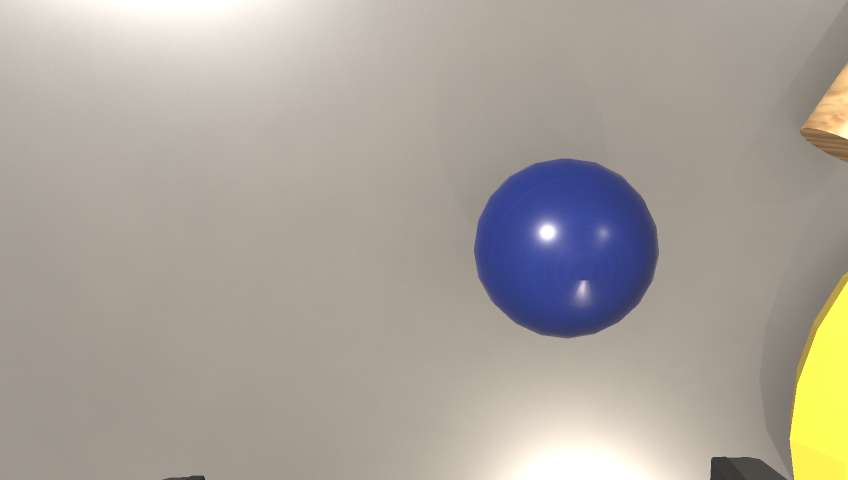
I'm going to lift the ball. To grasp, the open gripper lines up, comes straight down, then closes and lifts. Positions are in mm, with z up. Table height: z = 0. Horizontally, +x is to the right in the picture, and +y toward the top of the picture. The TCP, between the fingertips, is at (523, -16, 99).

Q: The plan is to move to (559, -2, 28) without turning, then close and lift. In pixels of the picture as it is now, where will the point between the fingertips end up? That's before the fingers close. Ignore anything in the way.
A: (583, 271)

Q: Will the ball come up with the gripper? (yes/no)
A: yes
